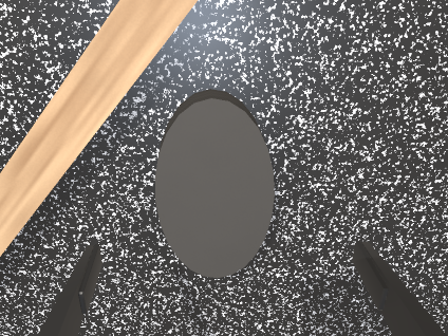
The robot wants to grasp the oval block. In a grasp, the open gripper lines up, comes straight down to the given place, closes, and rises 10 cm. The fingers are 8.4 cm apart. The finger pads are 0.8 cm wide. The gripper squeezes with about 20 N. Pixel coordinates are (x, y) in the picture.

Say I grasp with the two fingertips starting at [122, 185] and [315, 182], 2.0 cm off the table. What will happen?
The fingers miss it, and close on air.
